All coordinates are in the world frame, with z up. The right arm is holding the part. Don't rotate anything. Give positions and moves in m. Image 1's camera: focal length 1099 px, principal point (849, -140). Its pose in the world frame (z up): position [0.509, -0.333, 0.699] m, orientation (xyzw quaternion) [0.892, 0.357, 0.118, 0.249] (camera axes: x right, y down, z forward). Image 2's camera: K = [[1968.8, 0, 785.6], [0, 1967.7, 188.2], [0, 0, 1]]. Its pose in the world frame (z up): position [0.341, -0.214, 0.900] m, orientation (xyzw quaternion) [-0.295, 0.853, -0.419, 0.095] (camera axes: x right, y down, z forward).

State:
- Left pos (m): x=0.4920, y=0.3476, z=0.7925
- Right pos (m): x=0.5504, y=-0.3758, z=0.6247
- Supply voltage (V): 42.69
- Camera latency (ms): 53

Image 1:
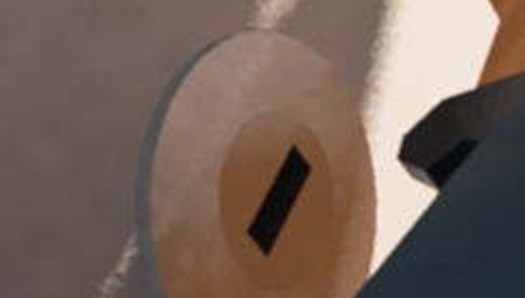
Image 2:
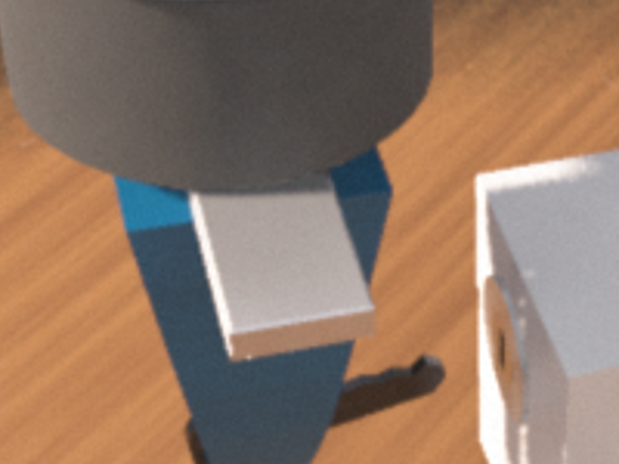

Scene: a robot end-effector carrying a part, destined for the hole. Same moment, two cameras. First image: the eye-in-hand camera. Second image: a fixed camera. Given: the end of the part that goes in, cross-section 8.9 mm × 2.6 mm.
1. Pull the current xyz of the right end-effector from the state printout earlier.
x=0.5504, y=-0.3758, z=0.6247

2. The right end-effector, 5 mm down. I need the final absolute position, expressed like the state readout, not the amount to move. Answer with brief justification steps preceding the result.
Now at x=0.5504, y=-0.3758, z=0.6247
Move by x=0.0000, y=0.0000, z=-0.0050
x: 0.5504 + 0.0000 = 0.5504
y: -0.3758 + 0.0000 = -0.3758
z: 0.6247 - 0.0050 = 0.6197
Final answer: x=0.5504, y=-0.3758, z=0.6197

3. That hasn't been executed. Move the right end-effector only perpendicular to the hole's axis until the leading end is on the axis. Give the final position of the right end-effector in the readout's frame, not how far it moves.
x=0.5512, y=-0.3763, z=0.6254
